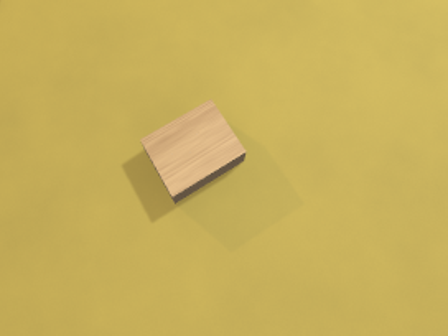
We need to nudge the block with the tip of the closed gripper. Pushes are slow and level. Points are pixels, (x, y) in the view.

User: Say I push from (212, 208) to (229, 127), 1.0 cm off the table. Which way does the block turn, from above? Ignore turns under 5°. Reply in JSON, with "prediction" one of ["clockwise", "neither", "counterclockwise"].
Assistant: {"prediction": "counterclockwise"}
